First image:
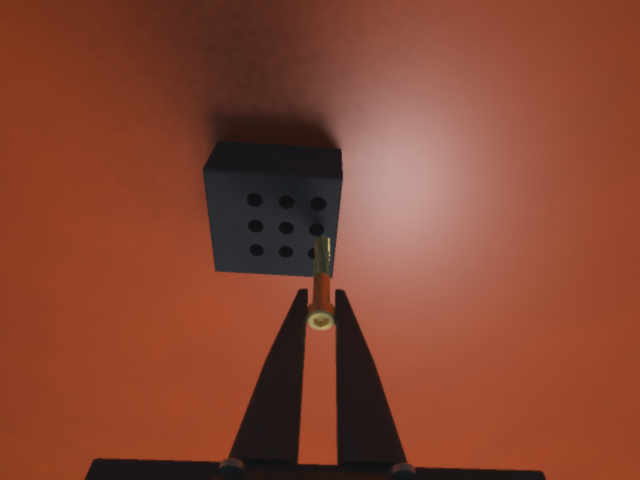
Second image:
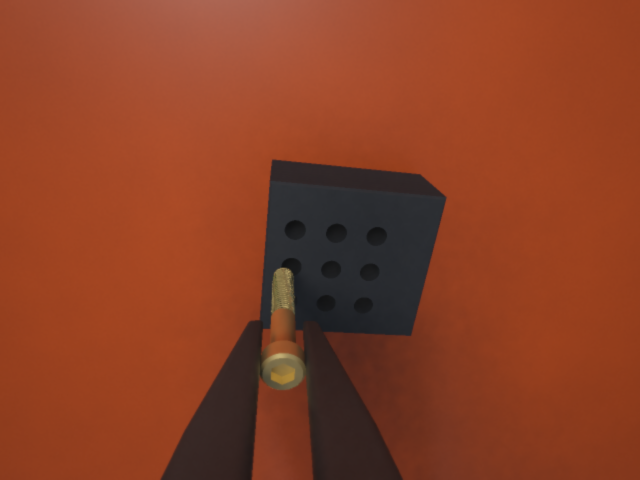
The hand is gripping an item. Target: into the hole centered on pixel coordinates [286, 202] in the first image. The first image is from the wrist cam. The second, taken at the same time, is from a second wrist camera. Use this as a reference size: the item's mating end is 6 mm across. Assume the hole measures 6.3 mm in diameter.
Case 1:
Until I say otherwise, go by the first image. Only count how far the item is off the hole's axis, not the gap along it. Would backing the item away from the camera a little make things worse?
Yes

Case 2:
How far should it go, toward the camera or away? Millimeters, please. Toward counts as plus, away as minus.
+12 mm

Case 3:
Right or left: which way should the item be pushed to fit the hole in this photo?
It should be pushed to the left.

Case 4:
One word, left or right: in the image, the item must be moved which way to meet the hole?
left

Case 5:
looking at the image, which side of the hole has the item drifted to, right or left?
right
